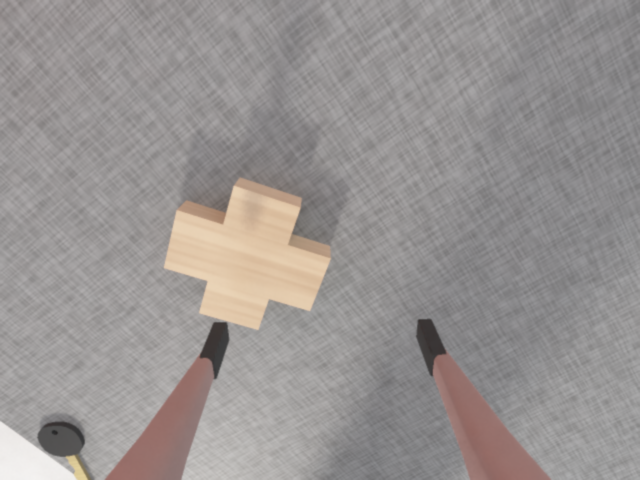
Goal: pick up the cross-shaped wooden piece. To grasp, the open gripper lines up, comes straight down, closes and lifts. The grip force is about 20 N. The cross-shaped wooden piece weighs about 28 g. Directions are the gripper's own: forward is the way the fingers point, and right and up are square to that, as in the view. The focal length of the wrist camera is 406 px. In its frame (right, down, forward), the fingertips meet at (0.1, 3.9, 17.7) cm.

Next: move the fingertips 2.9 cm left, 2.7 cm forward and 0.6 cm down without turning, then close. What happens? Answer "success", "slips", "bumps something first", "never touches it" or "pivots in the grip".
success
